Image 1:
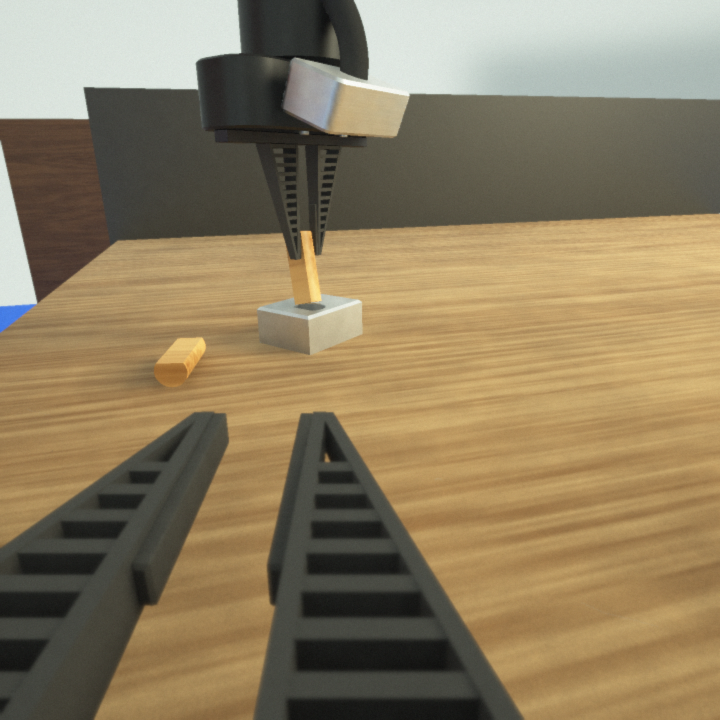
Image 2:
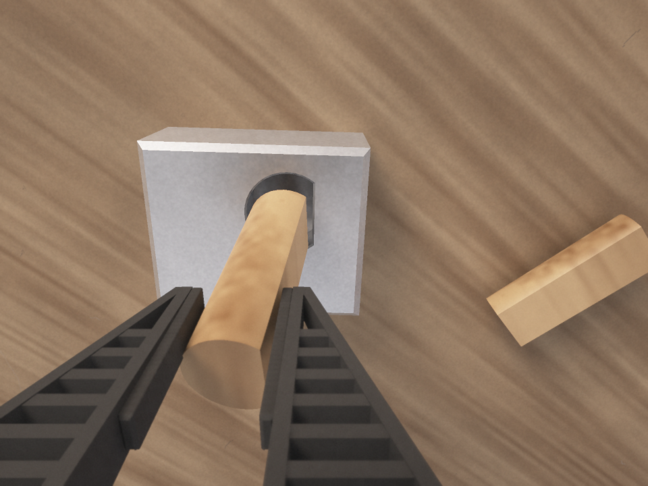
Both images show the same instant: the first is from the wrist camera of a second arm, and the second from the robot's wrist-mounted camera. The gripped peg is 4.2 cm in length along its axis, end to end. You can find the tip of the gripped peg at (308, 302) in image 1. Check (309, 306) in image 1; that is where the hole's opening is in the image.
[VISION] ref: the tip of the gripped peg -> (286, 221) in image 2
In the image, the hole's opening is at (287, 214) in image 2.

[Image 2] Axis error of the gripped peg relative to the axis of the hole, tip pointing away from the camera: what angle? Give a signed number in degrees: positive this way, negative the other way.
-15.4
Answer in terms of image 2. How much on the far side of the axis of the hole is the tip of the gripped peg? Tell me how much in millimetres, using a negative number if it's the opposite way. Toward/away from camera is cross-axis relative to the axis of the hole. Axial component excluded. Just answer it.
0.9
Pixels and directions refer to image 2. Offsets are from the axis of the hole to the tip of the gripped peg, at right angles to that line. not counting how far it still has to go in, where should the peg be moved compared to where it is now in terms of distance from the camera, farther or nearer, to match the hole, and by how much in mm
nearer, 0.9 mm
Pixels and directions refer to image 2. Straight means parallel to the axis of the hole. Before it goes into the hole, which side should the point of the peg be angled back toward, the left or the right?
It should be angled back toward the left.
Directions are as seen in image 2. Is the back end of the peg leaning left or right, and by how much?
Left, 3.3°
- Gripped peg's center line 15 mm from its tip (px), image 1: (304, 278)
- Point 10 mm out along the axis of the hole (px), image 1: (308, 290)
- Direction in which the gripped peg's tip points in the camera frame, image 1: [0.14, 0.98, 0.10]
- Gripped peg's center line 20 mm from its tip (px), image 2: (266, 279)
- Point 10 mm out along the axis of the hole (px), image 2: (283, 229)
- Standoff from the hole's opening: 2.4 mm
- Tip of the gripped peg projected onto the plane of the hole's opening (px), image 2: (287, 218)
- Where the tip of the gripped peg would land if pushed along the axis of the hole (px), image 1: (308, 306)
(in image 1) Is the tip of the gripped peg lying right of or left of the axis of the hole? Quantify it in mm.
0.7 mm left
